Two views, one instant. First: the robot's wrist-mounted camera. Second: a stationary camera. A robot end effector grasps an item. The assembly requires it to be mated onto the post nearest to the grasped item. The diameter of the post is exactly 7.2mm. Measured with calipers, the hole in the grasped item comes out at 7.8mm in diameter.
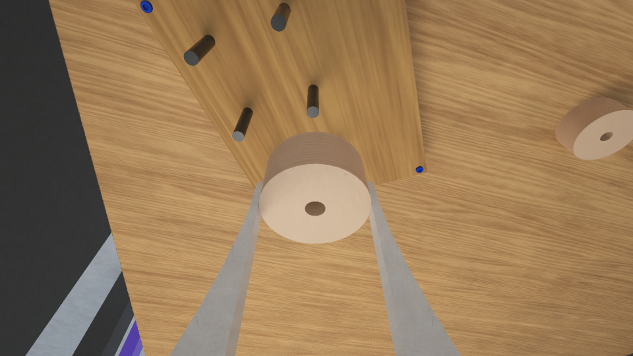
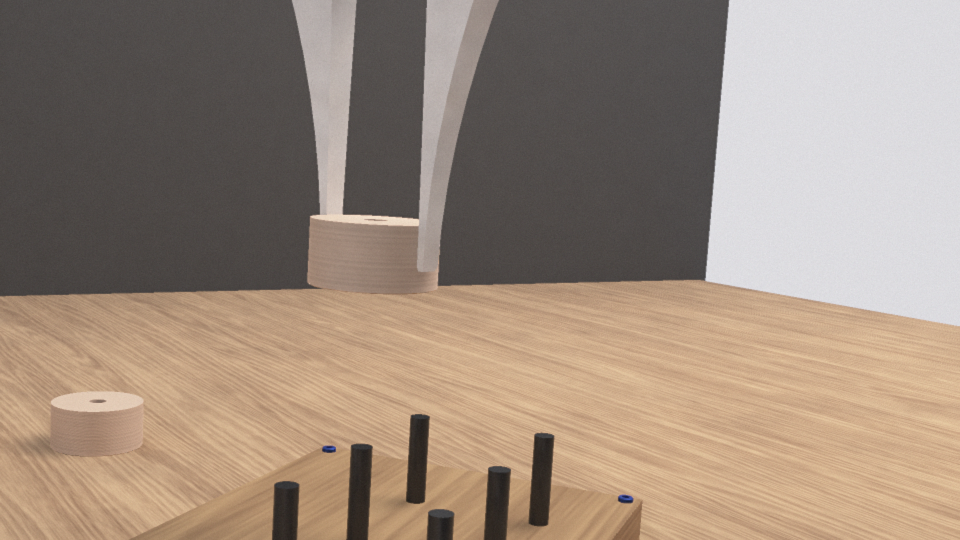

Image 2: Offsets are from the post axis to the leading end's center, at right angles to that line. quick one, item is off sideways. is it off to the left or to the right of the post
to the right
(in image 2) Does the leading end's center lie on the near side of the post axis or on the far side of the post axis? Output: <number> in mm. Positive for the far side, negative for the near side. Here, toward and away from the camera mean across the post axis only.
3
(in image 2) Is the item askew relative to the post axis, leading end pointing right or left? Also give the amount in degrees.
0 deg
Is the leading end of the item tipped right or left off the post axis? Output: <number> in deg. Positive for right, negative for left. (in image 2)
0
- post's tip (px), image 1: (312, 112)
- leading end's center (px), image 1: (315, 173)
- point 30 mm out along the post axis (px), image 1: (312, 140)
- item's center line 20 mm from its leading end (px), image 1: (315, 206)
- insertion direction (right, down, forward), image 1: [0.00, -0.64, 0.76]
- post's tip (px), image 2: (361, 446)
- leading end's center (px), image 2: (372, 285)
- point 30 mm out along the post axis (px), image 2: (366, 355)
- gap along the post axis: 53 mm
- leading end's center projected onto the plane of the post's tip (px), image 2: (364, 444)
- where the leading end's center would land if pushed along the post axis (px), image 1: (315, 116)
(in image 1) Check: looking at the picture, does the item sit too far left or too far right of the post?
Too far right
